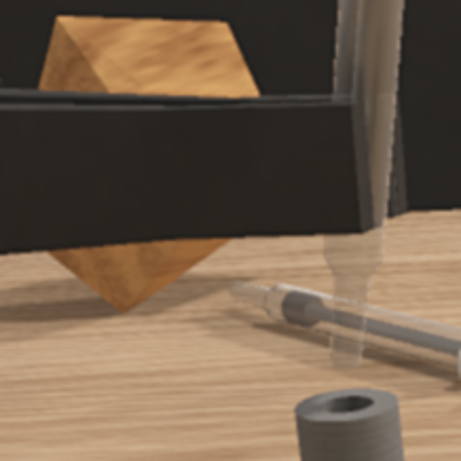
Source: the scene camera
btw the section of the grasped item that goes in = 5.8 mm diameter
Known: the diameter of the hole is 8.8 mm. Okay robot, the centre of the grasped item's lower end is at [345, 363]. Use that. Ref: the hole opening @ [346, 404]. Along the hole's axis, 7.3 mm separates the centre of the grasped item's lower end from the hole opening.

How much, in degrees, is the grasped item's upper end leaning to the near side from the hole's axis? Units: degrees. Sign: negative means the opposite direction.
8
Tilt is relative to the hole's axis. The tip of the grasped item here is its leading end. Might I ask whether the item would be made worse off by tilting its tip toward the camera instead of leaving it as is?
No
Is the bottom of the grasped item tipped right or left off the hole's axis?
Left
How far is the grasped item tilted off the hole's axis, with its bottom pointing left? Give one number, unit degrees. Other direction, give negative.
9
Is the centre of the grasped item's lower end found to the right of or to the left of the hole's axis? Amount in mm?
1 mm right
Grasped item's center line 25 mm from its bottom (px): [356, 216]
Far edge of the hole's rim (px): [345, 396]
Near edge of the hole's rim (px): [347, 412]
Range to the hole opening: 31.2 cm
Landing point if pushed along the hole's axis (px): [350, 406]
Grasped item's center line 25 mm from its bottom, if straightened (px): [328, 210]
